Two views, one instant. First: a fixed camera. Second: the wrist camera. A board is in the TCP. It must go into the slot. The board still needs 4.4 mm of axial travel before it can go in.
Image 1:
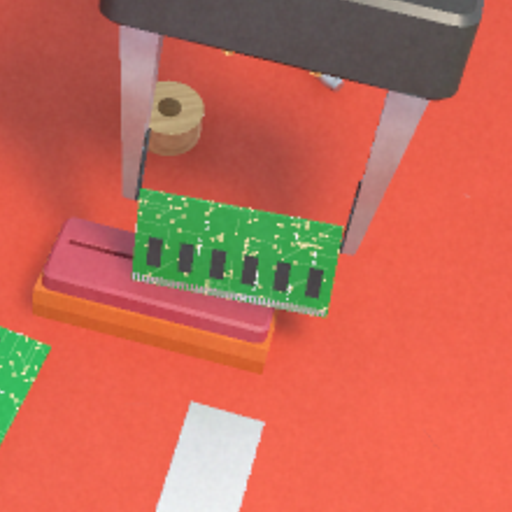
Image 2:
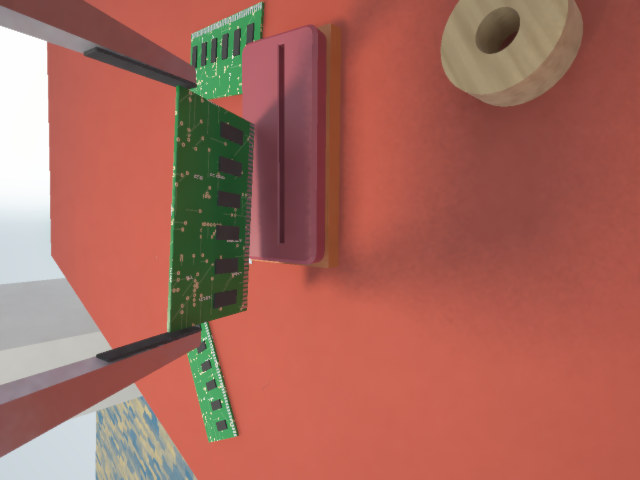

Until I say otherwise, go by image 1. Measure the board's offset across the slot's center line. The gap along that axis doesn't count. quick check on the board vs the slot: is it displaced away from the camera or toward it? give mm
toward the camera, 17.7 mm
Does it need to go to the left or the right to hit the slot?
left
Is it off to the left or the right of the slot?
right
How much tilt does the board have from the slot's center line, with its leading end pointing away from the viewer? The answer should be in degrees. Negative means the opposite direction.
-8
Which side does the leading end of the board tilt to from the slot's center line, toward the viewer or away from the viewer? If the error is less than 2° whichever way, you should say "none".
toward
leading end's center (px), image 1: (228, 298)
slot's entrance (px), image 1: (163, 264)
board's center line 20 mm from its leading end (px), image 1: (233, 260)
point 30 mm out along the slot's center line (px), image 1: (172, 214)
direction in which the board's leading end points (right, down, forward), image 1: [-0.08, 0.80, 0.59]
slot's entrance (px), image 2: (281, 145)
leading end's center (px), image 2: (249, 217)
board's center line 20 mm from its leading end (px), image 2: (221, 214)
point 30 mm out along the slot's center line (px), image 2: (232, 133)
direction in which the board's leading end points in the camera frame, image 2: [0.40, 0.01, 0.92]
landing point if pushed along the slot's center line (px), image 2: (255, 217)
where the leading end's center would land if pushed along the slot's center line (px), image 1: (226, 305)
